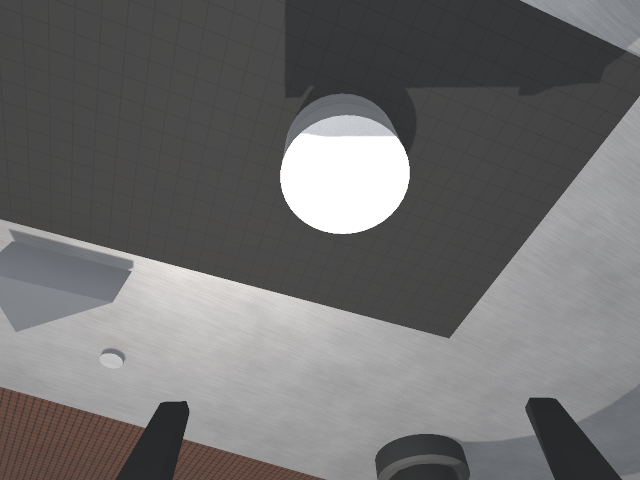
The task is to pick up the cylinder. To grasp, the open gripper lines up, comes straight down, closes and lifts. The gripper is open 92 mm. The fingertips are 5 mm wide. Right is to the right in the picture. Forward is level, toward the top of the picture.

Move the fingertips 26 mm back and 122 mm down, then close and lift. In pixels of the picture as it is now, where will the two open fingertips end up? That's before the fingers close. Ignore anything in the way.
(254, 237) and (418, 235)

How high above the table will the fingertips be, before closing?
23 mm

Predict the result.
The fingers miss it, and close on air.
